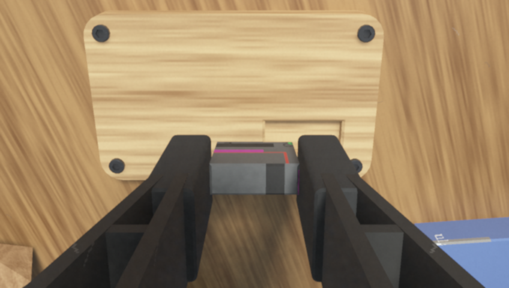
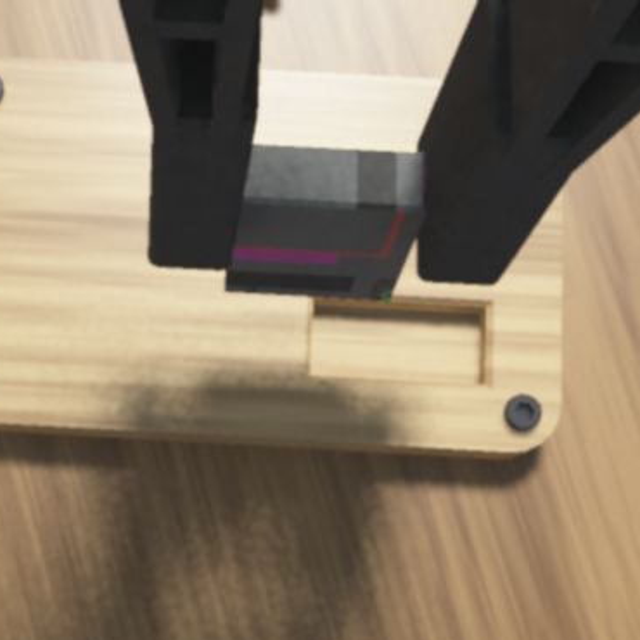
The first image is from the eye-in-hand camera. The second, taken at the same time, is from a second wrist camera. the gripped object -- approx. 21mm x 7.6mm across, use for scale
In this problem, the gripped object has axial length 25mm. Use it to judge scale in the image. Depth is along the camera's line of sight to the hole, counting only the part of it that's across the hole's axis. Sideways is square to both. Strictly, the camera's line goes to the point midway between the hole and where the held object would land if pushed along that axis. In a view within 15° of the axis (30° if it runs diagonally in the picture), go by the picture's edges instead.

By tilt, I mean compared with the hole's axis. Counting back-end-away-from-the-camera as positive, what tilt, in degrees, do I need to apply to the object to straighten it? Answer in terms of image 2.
-9 degrees
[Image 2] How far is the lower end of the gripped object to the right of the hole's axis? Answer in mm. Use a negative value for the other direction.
-15.3
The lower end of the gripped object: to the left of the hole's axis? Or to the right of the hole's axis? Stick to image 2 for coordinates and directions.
left
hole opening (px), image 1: [303, 138]
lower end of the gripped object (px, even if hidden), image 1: [254, 154]
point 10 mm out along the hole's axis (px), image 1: [305, 151]
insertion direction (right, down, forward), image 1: [0.00, -0.39, 0.92]
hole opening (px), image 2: [399, 339]
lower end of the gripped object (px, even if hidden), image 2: [306, 271]
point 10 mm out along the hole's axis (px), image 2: [412, 323]
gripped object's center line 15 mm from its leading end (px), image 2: [321, 216]
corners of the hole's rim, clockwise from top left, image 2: [313, 296], [487, 305], [486, 383], [310, 374]
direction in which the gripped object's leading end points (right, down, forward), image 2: [0.00, 0.34, 0.94]
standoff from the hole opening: 20.2 mm
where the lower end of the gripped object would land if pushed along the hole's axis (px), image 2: [290, 310]
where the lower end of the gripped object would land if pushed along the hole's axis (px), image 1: [254, 128]
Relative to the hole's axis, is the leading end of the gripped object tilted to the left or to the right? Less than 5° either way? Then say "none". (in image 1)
none
